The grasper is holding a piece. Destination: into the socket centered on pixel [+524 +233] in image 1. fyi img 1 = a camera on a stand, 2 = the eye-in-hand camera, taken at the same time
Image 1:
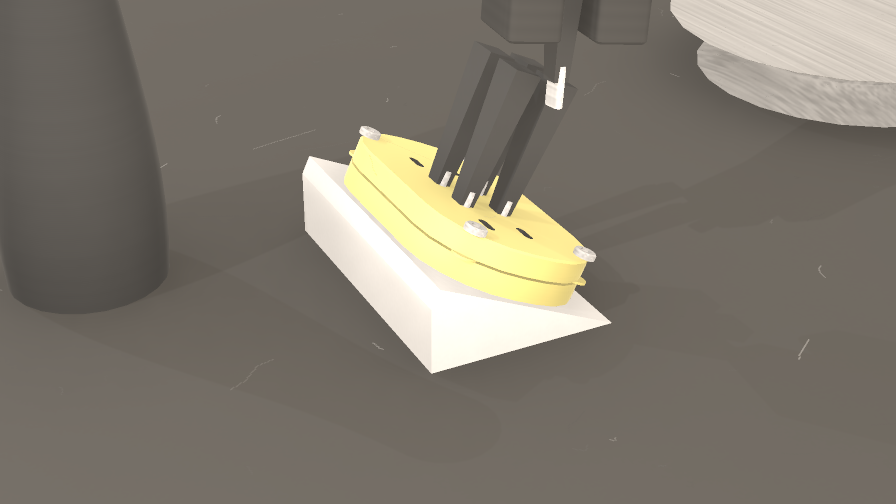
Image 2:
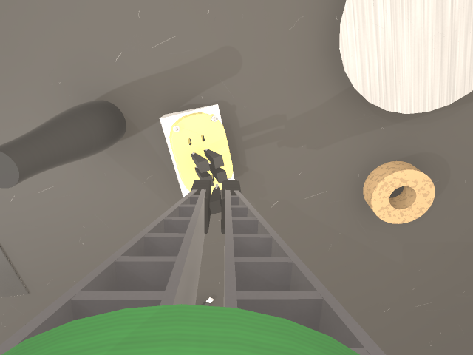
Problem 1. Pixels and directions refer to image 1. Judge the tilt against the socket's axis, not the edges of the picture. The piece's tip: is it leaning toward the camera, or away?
away
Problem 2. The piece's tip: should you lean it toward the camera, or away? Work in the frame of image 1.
toward
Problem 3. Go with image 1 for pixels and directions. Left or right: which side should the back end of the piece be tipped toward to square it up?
Right
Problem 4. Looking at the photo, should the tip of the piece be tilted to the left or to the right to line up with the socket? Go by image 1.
To the left.
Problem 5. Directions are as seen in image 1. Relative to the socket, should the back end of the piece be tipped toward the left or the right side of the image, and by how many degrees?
Toward the right side, 18 degrees
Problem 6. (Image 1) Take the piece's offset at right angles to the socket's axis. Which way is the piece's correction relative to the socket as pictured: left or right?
Right
